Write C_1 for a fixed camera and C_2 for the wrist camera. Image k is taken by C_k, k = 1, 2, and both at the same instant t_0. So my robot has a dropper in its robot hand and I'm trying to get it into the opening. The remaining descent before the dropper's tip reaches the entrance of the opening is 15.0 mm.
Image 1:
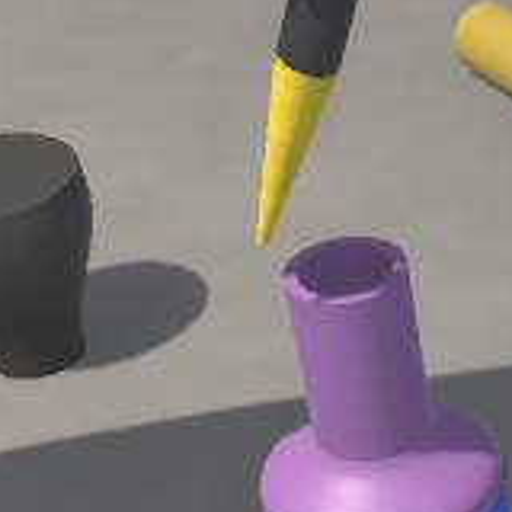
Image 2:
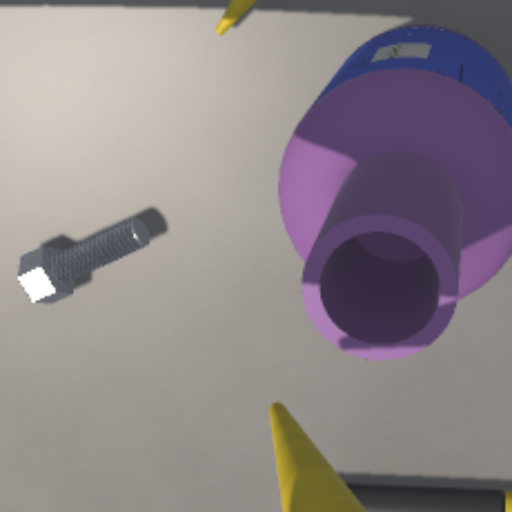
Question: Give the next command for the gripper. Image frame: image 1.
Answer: Tilt the dropper's rear end 21.9° left, pivoting on its tip. Move the dropper 13 mm right and 11 mm away from the camera. Then slide it straight in.
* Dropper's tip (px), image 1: [262, 242]
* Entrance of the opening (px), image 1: [344, 269]
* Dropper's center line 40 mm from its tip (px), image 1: [313, 35]
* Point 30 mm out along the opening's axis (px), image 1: [318, 123]
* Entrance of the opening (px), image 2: [379, 288]
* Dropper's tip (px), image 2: [276, 409]
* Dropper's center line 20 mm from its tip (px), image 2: [309, 486]
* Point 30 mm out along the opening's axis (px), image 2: [355, 383]
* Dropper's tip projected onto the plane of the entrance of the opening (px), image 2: [295, 360]
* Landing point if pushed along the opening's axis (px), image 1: [277, 313]
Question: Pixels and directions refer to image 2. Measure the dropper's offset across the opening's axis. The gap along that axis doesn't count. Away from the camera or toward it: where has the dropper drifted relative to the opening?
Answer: Away from it
